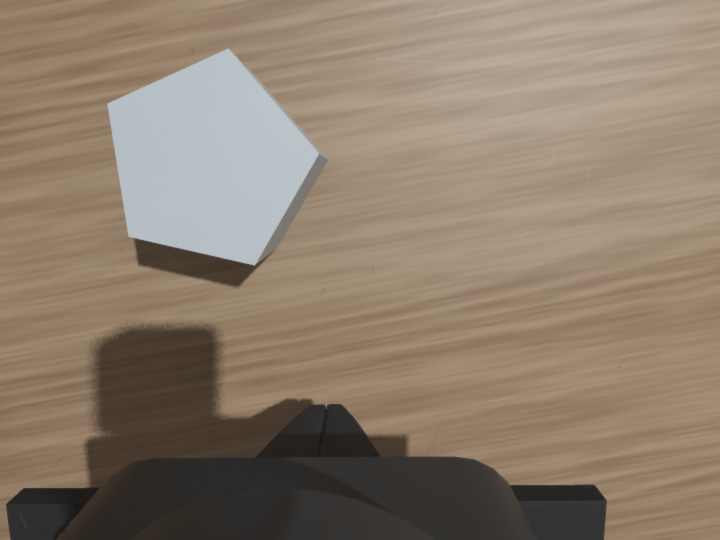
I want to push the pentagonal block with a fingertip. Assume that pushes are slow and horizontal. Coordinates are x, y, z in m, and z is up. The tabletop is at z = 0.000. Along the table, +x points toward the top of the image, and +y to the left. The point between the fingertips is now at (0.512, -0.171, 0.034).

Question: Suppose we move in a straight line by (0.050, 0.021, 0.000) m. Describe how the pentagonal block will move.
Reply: It slides along with almost no turn.
